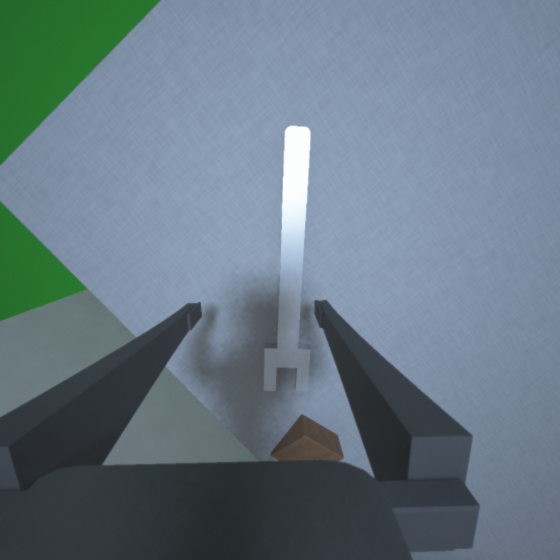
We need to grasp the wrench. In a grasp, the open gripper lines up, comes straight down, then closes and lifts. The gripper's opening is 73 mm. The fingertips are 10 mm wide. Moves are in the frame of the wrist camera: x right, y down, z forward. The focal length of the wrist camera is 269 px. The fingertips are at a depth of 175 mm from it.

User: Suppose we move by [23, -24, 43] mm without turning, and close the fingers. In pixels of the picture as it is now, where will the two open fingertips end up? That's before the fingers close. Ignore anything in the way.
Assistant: [245, 273] and [335, 271]

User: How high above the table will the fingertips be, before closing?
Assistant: 17 mm

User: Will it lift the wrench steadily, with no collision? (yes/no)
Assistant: no

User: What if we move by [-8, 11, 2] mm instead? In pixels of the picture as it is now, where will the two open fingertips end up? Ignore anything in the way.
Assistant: [190, 325] and [301, 323]

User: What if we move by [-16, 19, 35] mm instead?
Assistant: [194, 328] and [287, 326]

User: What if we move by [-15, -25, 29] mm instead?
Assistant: [192, 271] and [289, 269]

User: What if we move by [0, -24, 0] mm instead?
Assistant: [201, 272] and [314, 270]

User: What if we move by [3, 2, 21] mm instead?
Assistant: [214, 309] and [315, 306]

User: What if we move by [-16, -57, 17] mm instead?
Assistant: [185, 226] and [288, 224]

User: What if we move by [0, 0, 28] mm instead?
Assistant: [212, 305] and [309, 303]
